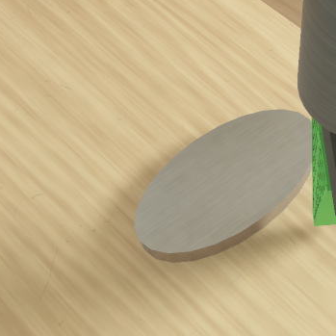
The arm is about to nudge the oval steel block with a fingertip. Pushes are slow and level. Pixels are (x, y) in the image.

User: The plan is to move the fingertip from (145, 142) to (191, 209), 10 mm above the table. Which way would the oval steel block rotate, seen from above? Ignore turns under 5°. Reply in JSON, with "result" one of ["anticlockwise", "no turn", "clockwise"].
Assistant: {"result": "anticlockwise"}
